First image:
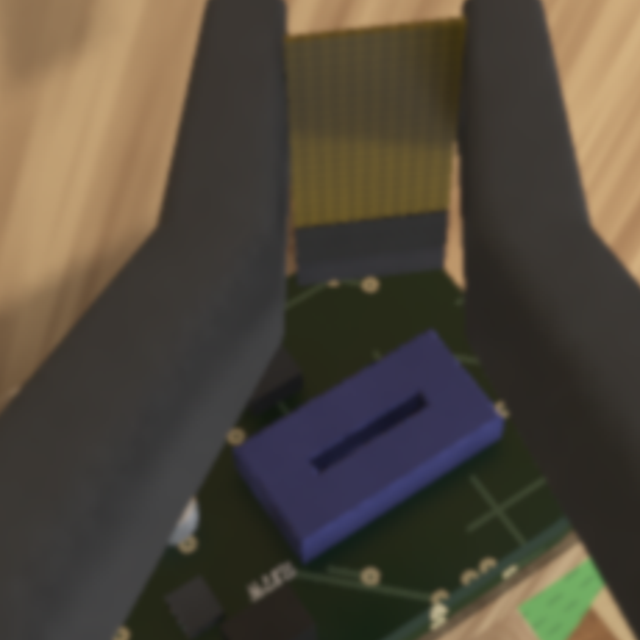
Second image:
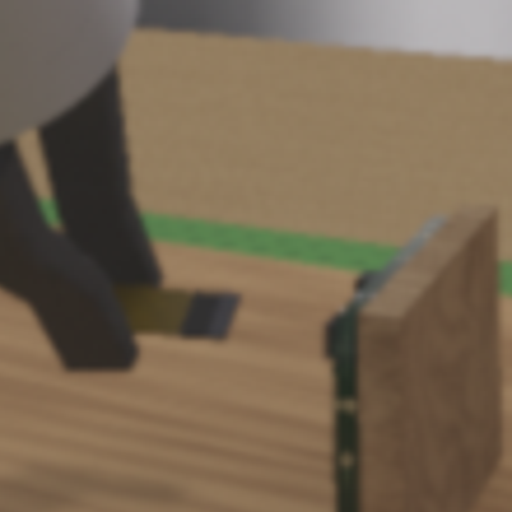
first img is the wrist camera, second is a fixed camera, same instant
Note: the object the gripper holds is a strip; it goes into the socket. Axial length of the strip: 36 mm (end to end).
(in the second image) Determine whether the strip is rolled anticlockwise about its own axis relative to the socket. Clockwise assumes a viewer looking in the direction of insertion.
no
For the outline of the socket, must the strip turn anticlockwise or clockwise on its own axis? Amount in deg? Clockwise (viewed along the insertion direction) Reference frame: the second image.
26 degrees anticlockwise
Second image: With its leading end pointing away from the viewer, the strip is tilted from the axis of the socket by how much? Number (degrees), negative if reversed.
1
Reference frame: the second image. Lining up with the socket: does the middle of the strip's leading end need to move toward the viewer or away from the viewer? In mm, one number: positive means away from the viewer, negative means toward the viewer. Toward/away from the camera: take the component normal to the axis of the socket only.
0.0
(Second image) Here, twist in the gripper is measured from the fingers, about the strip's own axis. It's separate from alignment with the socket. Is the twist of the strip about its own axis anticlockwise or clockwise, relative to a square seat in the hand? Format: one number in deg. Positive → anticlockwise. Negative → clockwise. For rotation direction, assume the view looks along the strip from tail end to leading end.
8
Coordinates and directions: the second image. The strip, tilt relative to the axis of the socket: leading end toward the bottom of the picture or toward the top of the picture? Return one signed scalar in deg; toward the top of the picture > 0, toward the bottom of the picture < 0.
-1
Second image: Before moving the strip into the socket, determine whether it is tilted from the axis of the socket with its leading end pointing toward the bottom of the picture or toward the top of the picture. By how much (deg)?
1 degree down
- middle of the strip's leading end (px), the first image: [370, 271]
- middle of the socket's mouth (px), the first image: [369, 431]
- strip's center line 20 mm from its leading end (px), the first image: [372, 151]
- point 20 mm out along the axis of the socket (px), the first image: [370, 341]
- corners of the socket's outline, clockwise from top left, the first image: [308, 459], [418, 391], [428, 403], [318, 472]
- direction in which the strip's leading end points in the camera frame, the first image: [-0.01, 0.56, 0.83]
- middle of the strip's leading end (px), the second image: [233, 317]
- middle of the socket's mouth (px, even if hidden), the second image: [392, 325]
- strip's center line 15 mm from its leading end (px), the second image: [163, 311]
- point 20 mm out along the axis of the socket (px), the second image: [296, 320]
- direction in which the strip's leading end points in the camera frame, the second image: [0.97, 0.00, -0.26]
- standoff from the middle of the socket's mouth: 33.2 mm
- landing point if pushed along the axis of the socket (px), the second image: [392, 325]
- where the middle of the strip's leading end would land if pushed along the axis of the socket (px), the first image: [369, 431]
